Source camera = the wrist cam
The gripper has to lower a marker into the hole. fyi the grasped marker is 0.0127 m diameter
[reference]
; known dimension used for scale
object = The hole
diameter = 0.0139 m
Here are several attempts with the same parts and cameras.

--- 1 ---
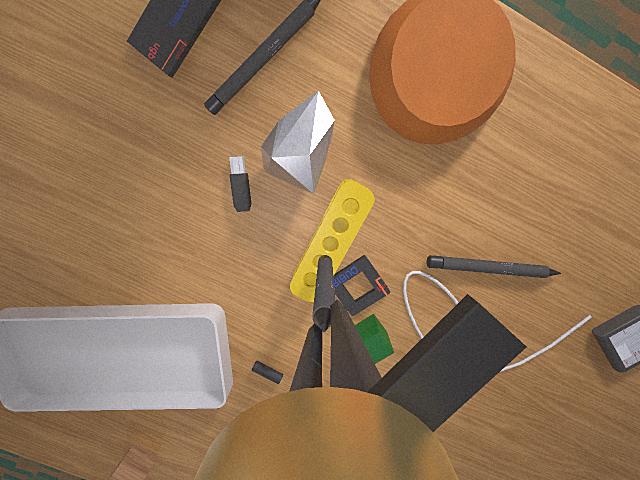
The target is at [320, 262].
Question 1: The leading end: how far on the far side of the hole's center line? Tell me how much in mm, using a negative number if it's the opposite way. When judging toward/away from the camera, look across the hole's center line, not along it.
-5.3

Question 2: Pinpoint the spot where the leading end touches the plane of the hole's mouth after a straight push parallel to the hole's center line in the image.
[325, 257]

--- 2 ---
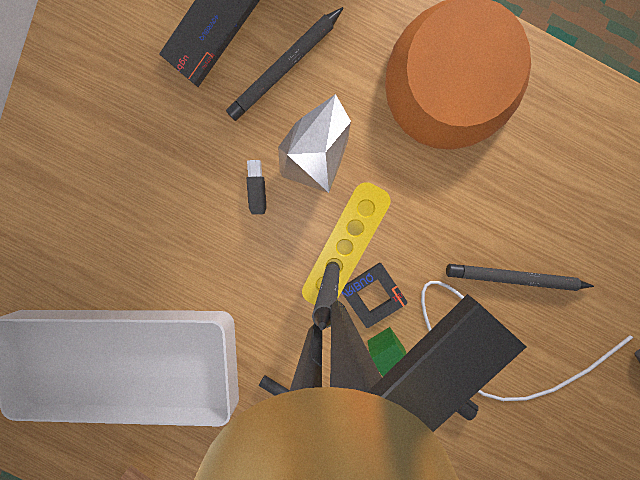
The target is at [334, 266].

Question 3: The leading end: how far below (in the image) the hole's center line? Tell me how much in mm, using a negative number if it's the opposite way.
1.1

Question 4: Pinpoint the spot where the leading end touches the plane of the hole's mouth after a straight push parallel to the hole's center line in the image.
[332, 267]

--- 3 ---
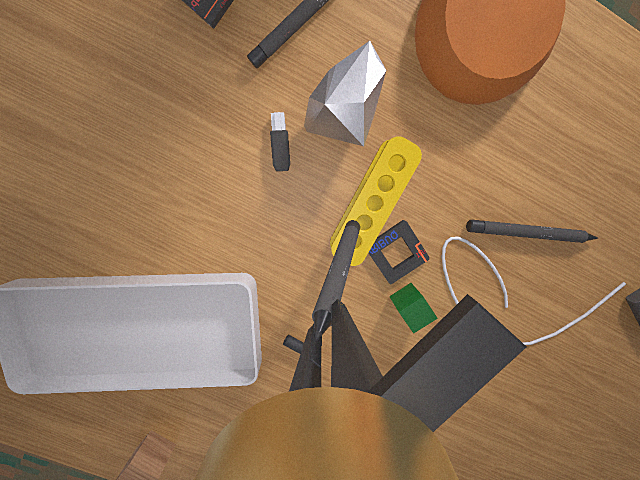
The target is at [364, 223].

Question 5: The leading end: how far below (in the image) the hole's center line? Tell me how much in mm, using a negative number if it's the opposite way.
0.1

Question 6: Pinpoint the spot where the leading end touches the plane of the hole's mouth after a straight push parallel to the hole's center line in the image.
[350, 223]

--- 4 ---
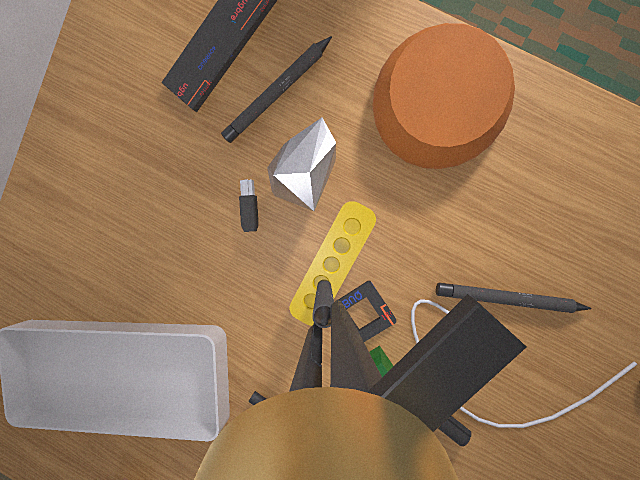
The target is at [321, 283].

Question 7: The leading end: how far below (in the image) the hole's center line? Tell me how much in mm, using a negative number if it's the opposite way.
1.6

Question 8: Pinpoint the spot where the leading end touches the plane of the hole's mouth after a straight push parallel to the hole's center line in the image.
[324, 285]

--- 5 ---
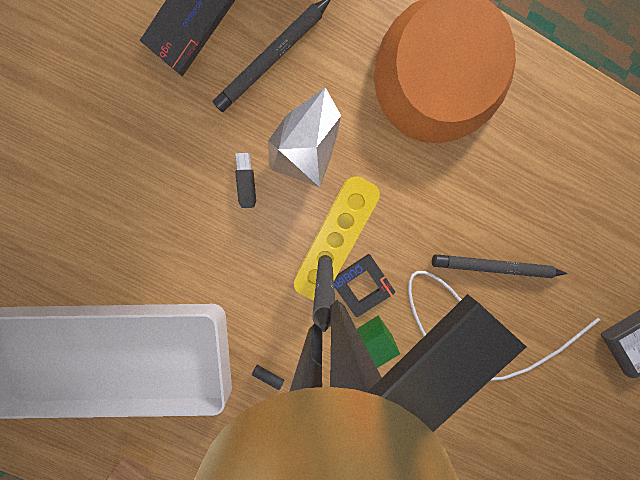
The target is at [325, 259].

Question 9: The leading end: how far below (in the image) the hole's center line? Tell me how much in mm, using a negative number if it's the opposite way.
0.0

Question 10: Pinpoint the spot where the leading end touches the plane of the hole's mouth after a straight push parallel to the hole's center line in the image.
[325, 259]

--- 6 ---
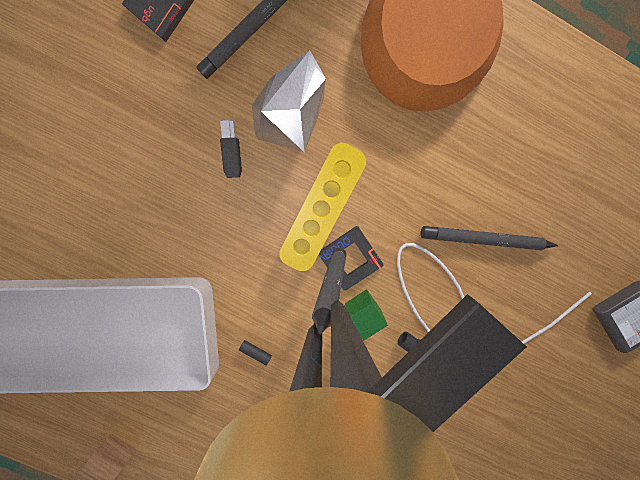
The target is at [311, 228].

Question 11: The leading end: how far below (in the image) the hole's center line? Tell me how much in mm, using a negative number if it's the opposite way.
21.2

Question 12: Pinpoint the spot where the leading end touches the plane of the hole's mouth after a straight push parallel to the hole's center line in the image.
[338, 251]

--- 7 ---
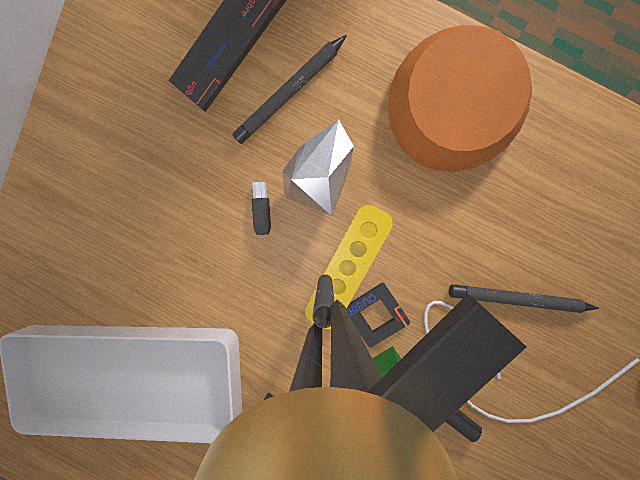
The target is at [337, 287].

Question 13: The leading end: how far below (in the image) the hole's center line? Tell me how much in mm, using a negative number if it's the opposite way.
-6.4

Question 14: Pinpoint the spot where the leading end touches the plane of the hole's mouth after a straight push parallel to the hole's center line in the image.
[325, 280]

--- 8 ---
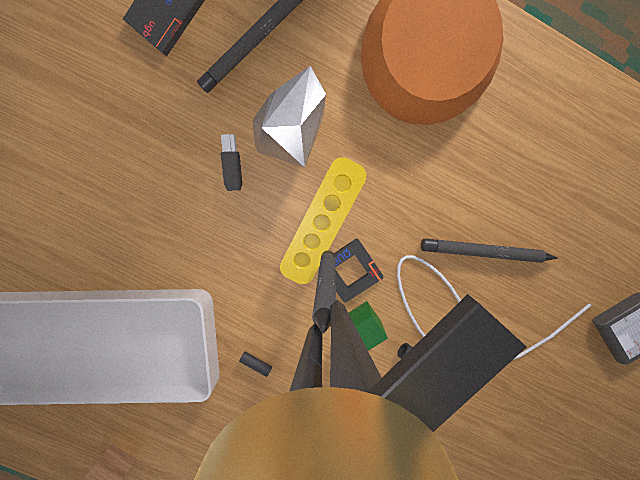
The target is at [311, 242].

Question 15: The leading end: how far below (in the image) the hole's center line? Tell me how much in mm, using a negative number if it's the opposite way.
11.8

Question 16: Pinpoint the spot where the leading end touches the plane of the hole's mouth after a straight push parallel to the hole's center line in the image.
[328, 254]
